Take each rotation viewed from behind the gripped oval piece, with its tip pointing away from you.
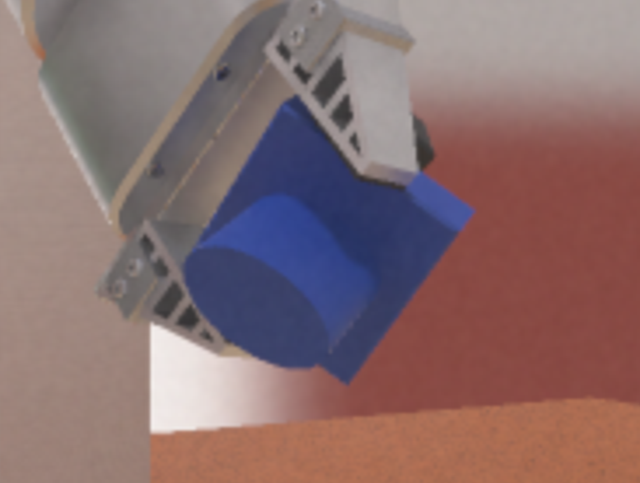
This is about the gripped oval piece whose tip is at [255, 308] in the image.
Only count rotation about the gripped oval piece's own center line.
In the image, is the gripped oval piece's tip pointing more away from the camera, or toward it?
toward
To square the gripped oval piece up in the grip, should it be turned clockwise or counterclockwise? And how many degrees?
counterclockwise, 4 degrees
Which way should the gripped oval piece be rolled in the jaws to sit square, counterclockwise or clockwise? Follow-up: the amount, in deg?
counterclockwise, 4 degrees
